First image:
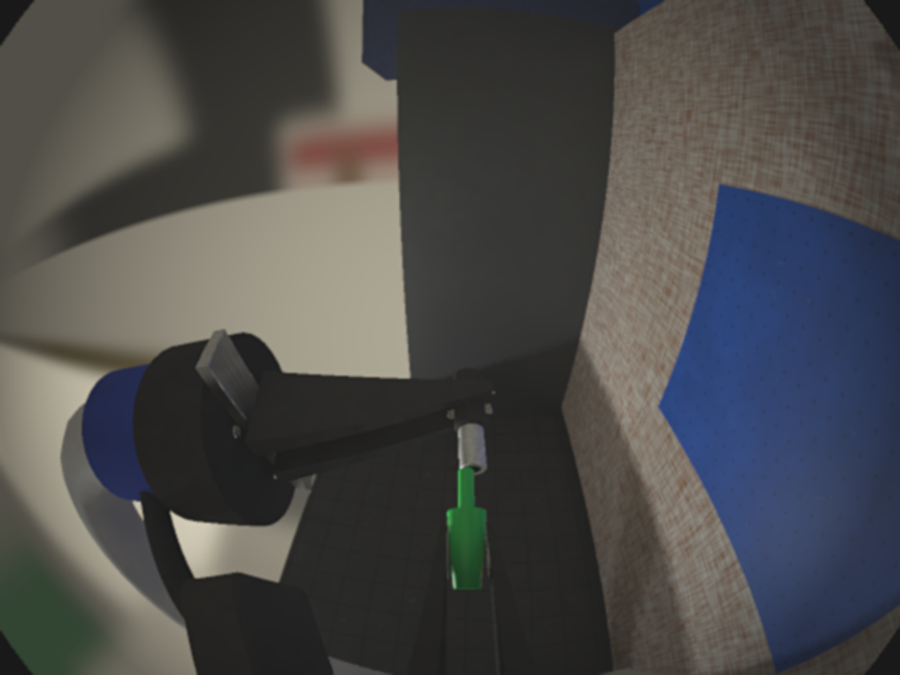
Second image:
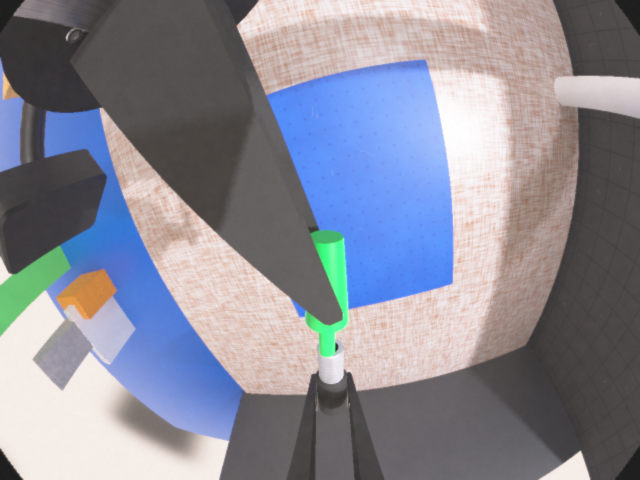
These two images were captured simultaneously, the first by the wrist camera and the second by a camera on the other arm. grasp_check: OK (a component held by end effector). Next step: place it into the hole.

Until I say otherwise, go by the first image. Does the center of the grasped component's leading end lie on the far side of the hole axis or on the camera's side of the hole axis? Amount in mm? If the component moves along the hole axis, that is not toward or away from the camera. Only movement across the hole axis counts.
camera's side, 1.1 mm
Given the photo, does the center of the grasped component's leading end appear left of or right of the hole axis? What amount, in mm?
left, 2.5 mm
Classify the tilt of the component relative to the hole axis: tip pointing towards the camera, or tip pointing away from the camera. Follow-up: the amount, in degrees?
towards, 2°
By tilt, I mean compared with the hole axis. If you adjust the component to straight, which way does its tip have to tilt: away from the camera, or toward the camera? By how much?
Away from the camera, 2 degrees
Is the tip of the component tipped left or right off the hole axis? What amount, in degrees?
right, 1°
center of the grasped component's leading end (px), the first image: (466, 470)
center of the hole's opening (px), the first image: (473, 469)
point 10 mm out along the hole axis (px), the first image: (474, 496)
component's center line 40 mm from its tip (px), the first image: (467, 586)
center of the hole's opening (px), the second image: (330, 347)
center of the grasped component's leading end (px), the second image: (327, 351)
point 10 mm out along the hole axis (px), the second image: (329, 326)
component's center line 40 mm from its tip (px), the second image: (326, 238)
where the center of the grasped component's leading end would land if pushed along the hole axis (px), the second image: (327, 352)
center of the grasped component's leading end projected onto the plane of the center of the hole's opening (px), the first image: (466, 468)
